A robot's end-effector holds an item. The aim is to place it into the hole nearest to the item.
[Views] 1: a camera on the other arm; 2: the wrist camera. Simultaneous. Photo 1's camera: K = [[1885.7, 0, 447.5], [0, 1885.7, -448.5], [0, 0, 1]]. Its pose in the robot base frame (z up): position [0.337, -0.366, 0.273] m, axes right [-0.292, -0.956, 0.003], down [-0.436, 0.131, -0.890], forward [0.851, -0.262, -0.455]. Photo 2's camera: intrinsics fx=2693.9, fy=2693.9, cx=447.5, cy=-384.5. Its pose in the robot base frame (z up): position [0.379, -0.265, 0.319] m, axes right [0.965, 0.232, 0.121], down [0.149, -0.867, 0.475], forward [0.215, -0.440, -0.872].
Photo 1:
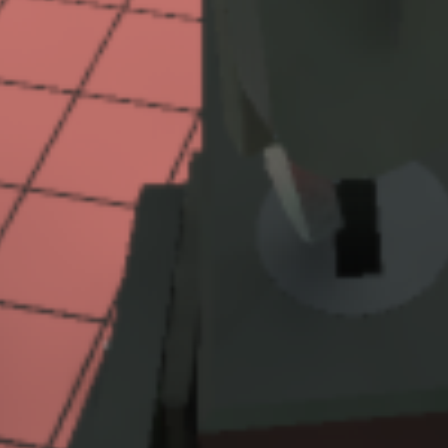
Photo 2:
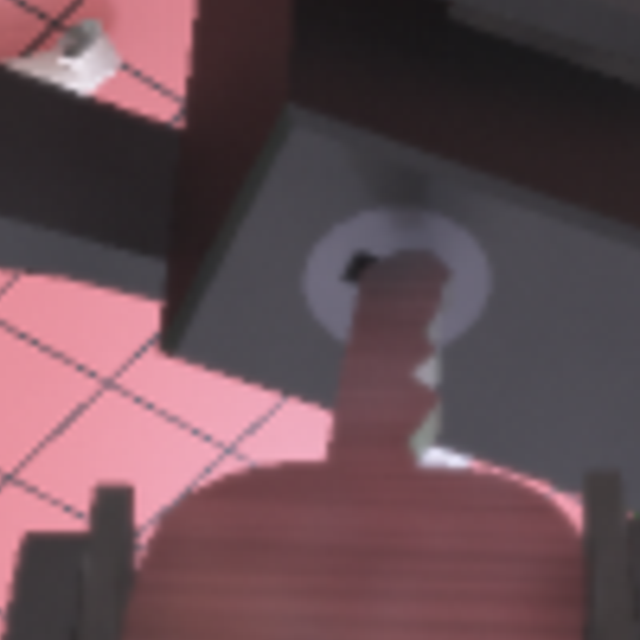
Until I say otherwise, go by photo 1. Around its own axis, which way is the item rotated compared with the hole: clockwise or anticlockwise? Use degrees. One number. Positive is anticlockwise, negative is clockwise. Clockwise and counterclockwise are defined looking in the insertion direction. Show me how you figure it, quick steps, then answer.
Across its tip, its midline runs from (294, 225) to (325, 207)
Matched to the hole, that would run from (292, 219) to (327, 213)
So it's rolled about 25° anticlockwise
Answer: 25
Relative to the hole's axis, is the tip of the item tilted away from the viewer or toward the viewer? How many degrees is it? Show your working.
If it were straight, the item would be seen about 37° from end-on
It's seen about 29° from end-on
Its rear end leans 37 - 29 = 8° toward the viewer, so its tip points away from the viewer
Answer: away, 8°
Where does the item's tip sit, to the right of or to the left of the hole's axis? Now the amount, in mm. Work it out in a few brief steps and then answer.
Tip at (309, 216), hole at (356, 227)
Gap along the axis ≈ 1.4 mm
Pushed straight in, it lands at (310, 230)
Its miss has a component of 46.0 px to the left
Scale that way ≈ 15.76 px/mm
Offset = 46.0 / 15.76 = 2.9 mm
Answer: left, 2.9 mm
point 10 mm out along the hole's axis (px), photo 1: (353, 122)
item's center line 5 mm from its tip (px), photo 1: (298, 176)
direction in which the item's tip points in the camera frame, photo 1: [0.09, 0.73, 0.68]
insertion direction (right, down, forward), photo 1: [-0.01, 0.83, 0.55]
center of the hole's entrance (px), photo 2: (397, 281)
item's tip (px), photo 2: (415, 263)
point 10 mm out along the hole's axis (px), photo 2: (397, 382)
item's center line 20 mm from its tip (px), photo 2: (389, 429)
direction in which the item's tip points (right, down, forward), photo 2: [0.07, -0.27, 0.96]
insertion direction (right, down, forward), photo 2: [-0.02, -0.43, 0.90]
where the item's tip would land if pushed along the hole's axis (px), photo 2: (415, 250)
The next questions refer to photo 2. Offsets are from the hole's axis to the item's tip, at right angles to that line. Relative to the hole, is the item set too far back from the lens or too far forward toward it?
Too far forward toward the lens, 2.6 mm.
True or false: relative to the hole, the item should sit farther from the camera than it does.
True
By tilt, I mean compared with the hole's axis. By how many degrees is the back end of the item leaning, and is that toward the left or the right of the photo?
5°, toward the left.
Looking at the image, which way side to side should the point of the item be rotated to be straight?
Left
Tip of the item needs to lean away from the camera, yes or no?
No
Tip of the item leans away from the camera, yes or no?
Yes
